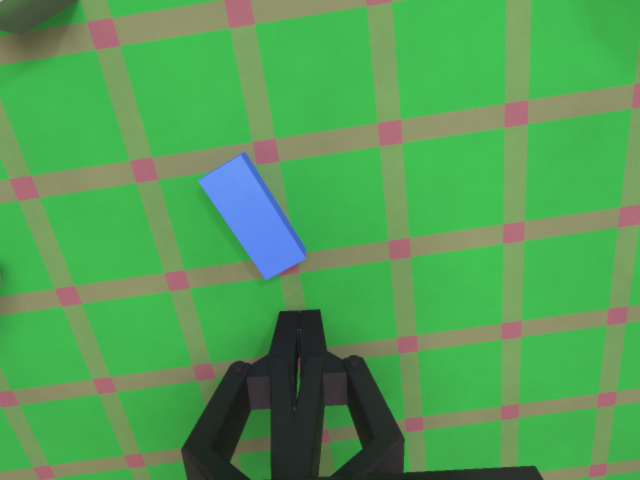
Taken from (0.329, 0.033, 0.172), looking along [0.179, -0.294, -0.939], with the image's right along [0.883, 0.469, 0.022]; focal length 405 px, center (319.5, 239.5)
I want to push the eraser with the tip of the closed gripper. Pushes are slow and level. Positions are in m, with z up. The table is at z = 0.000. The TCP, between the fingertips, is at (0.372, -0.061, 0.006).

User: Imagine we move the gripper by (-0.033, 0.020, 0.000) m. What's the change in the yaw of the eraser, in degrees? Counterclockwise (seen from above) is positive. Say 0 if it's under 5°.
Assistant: -14

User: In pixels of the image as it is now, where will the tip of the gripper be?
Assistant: (254, 260)

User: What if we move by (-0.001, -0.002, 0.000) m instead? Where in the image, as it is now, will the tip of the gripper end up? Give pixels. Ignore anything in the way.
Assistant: (296, 326)

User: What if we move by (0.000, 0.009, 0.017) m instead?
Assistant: (308, 329)

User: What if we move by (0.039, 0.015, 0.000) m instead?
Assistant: (387, 332)
